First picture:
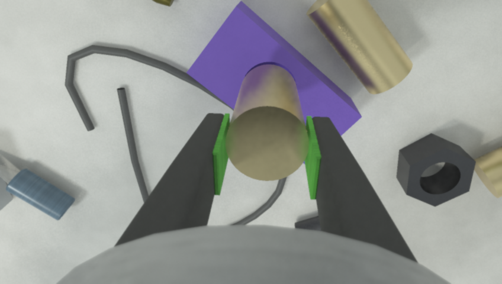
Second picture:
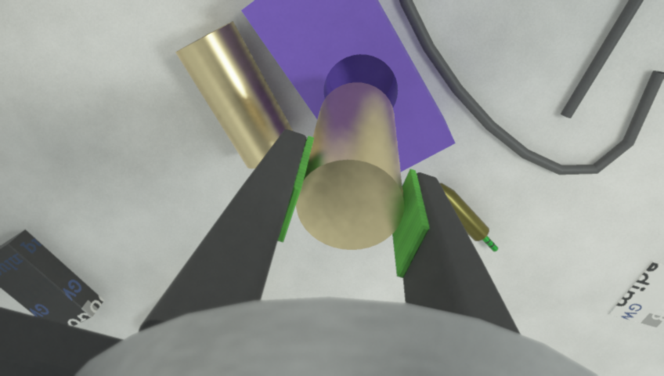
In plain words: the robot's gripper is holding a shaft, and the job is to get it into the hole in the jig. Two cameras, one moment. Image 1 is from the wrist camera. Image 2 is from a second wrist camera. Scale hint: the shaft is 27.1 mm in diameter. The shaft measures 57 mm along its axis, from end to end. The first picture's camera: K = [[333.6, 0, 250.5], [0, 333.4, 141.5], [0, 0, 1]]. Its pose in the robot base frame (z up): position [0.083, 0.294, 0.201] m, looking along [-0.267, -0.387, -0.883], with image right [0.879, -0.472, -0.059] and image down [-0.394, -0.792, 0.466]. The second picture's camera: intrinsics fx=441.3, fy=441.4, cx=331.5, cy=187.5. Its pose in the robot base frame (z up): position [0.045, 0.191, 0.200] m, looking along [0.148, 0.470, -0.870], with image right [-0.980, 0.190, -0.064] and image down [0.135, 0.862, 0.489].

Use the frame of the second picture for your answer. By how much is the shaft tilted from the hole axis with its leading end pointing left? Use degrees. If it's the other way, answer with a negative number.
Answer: -1
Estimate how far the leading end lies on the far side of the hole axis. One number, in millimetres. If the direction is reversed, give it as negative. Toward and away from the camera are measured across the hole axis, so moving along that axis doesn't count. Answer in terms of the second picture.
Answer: 4.3
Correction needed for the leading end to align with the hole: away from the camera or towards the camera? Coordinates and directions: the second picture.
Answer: towards
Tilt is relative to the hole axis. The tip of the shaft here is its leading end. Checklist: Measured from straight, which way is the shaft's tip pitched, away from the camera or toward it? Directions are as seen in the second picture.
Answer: The tip is pitched 2° toward the camera.
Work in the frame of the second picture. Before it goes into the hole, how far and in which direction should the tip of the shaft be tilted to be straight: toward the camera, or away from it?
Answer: 2° away from the camera
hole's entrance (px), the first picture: (269, 88)
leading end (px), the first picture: (268, 92)
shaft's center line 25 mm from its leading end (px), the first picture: (267, 110)
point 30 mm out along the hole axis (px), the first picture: (268, 110)
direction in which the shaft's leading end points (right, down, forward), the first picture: [0.06, -0.43, 0.90]
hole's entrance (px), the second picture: (360, 92)
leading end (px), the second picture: (356, 119)
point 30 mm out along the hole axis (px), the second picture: (359, 118)
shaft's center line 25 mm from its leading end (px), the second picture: (354, 150)
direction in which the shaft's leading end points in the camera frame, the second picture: [0.08, -0.52, 0.85]
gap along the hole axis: 18.9 mm
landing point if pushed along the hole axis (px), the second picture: (357, 102)
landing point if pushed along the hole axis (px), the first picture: (268, 80)
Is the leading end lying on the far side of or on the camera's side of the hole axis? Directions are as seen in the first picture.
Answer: camera's side
